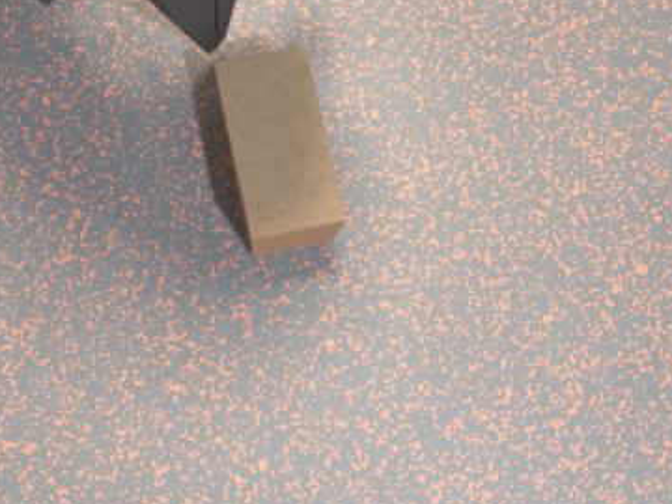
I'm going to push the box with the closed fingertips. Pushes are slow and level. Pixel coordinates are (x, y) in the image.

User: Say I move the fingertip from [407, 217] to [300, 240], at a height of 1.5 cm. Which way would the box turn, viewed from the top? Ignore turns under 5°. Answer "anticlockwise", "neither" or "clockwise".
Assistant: clockwise
